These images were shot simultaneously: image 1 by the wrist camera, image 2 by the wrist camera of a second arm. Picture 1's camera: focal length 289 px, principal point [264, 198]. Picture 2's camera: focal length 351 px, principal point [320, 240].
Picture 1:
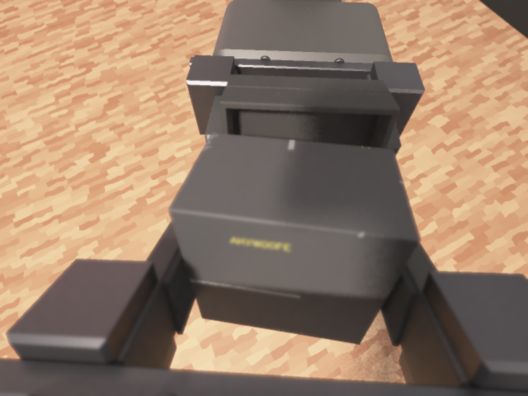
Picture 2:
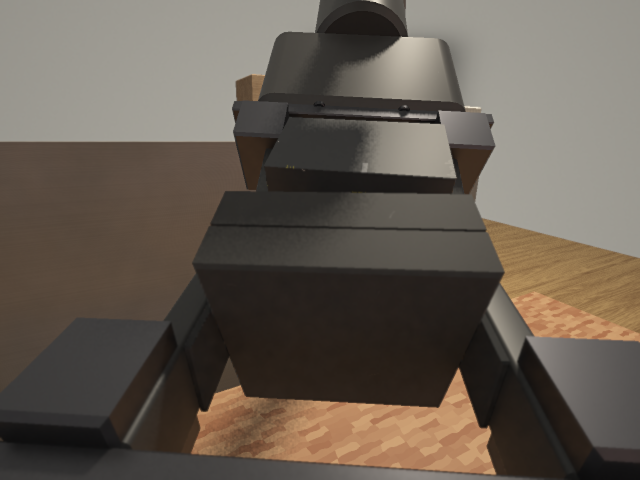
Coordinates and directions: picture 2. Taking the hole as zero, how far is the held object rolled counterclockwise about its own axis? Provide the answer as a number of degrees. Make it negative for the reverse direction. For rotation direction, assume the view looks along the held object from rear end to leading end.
0

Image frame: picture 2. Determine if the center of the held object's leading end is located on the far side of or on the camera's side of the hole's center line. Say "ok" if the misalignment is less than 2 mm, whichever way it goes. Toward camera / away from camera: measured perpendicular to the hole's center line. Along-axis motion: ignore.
ok

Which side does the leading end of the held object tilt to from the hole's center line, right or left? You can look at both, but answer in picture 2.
left

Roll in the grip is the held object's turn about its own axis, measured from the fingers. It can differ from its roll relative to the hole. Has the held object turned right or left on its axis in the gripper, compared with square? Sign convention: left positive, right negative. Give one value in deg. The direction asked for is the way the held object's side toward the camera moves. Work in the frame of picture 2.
3

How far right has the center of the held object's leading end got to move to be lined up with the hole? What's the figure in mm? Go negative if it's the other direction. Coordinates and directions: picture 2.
-2.6

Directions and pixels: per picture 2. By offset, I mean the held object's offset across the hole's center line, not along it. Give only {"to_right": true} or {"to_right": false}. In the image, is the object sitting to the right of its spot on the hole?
{"to_right": true}

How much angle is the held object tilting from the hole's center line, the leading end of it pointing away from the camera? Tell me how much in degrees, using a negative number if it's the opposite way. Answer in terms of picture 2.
0
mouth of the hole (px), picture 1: [300, 176]
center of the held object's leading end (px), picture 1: [292, 205]
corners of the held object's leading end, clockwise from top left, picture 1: [211, 132], [393, 148], [353, 259], [226, 242]
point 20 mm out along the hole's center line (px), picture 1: [301, 215]
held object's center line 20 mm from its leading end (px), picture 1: [286, 253]
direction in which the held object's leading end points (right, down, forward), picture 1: [0.16, -0.67, 0.73]
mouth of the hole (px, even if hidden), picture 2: [343, 273]
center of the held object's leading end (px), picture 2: [352, 242]
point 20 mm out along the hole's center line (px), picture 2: [344, 227]
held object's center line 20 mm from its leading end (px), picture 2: [357, 203]
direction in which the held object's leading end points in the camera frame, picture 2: [-0.16, 0.67, -0.72]
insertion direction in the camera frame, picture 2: [-0.07, 0.68, -0.73]
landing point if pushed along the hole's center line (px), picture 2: [352, 276]
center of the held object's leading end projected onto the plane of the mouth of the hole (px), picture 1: [292, 178]

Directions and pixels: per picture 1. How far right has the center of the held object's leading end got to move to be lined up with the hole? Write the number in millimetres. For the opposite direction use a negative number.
2.7

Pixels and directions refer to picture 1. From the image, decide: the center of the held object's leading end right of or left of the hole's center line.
left

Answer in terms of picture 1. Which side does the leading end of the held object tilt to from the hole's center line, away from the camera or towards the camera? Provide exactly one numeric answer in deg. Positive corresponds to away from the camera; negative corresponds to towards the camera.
1
